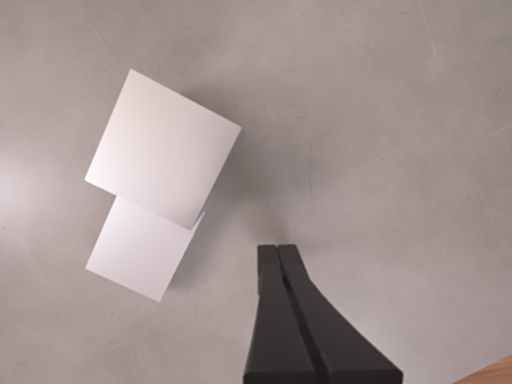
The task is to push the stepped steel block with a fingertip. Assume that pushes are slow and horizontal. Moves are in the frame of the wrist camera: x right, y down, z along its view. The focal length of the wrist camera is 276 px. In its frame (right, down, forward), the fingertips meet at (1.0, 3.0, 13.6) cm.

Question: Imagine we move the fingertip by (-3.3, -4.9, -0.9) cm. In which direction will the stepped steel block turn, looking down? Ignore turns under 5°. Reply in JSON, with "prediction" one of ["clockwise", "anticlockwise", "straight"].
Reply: {"prediction": "anticlockwise"}
